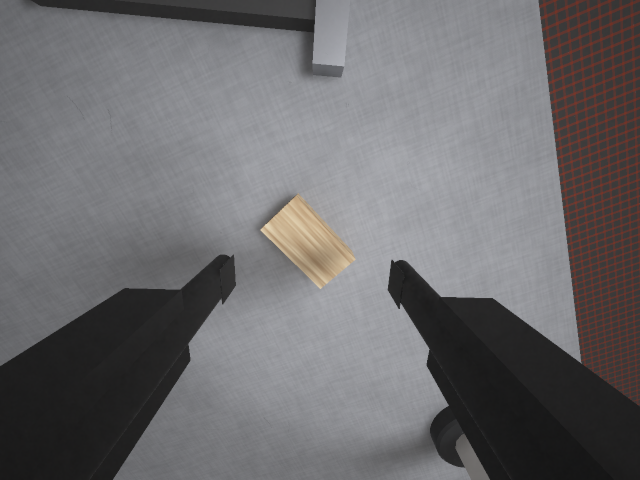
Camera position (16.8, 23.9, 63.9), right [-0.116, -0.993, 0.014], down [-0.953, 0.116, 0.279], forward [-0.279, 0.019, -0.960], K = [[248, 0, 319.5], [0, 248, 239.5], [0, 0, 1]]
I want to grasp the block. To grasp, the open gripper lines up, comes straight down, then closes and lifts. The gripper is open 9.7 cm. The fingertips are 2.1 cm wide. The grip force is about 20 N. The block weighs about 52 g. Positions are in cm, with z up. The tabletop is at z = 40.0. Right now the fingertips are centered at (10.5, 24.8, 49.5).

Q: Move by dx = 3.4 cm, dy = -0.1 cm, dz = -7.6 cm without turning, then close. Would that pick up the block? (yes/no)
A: no
